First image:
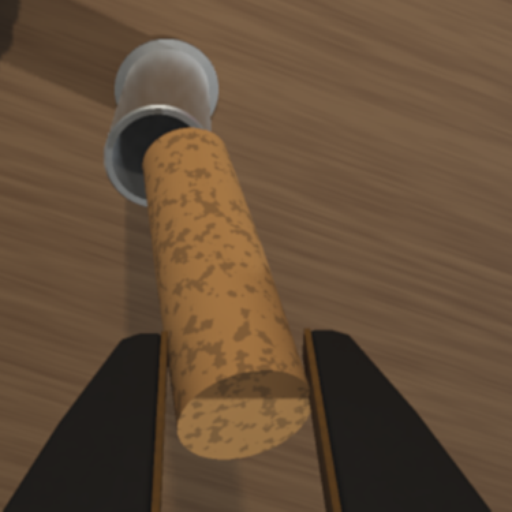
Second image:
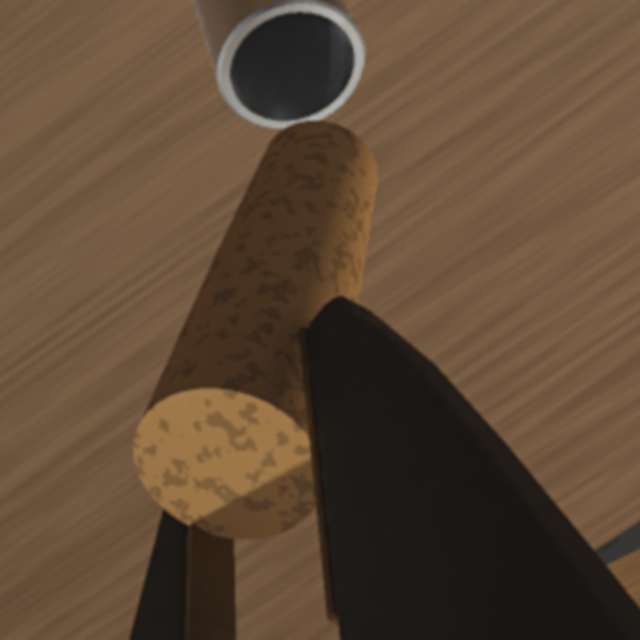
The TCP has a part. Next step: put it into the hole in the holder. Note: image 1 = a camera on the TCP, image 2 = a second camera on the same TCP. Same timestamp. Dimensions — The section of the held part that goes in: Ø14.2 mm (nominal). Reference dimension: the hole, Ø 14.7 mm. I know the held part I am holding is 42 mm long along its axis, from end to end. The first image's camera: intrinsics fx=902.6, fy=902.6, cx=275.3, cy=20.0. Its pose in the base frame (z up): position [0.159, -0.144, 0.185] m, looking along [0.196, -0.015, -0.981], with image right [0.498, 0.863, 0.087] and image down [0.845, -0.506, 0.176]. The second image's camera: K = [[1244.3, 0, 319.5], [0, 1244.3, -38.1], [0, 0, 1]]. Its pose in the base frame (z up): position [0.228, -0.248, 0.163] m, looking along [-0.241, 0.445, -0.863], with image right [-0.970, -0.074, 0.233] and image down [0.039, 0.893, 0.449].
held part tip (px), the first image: (185, 161)
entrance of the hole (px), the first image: (158, 158)
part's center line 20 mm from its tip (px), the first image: (209, 262)
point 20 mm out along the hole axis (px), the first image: (152, 204)
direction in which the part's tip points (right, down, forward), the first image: [-0.24, -0.52, 0.82]
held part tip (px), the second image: (320, 171)
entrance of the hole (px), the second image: (293, 67)
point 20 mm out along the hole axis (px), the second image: (335, 171)
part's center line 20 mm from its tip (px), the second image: (283, 285)
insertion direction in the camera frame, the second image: [-0.23, -0.45, 0.86]
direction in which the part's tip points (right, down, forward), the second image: [0.17, -0.38, 0.91]
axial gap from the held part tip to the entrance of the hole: 12.2 mm
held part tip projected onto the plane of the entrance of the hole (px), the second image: (295, 109)
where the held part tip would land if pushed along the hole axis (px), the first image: (186, 136)
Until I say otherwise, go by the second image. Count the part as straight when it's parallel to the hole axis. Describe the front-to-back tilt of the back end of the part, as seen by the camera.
Leaning toward the camera
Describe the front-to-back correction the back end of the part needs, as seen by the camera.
Leaning away from the camera
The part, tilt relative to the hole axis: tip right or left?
right
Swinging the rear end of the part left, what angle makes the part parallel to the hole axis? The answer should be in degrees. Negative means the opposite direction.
-21
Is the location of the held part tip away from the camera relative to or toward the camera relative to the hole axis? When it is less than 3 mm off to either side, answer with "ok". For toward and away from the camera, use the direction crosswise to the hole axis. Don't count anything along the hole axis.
away
